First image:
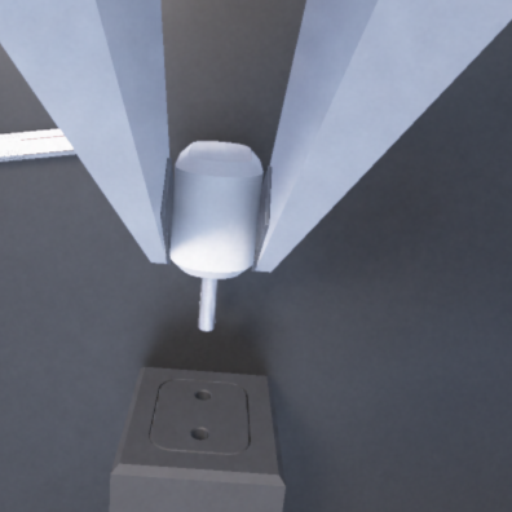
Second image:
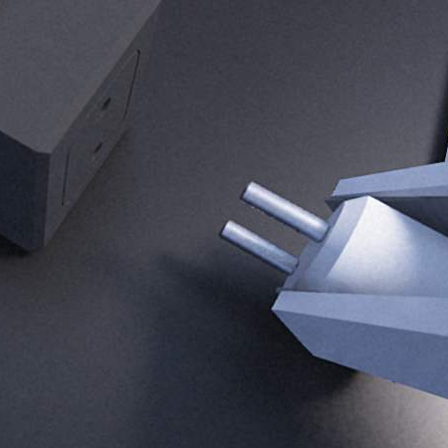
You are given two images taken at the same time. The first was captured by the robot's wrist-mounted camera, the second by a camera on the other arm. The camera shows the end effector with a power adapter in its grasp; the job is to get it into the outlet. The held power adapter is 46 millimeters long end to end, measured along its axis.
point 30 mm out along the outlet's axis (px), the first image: (209, 321)
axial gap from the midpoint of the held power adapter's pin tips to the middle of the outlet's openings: 32 mm
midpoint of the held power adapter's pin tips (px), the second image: (232, 209)
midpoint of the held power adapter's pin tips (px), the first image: (207, 313)
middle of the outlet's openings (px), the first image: (201, 413)
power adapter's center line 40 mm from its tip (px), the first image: (218, 174)
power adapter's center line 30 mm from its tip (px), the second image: (372, 287)
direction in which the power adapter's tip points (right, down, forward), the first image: [-0.08, 0.95, 0.31]

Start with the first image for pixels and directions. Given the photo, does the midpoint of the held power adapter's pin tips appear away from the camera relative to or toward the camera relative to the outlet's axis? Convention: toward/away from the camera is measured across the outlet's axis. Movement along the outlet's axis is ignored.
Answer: away

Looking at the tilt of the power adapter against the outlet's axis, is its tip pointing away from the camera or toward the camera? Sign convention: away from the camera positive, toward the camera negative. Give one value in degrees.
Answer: 0
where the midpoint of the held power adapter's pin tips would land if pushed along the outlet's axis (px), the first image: (199, 408)
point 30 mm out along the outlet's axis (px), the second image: (226, 203)
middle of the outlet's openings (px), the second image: (99, 132)
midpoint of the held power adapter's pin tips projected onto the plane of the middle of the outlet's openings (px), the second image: (100, 135)
